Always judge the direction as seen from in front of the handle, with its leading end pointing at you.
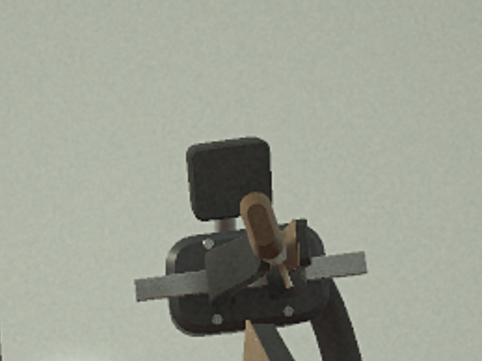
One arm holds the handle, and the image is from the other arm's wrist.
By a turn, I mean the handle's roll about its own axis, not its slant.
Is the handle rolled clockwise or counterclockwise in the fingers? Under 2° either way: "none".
Counterclockwise

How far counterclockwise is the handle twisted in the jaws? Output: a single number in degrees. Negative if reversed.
11.9
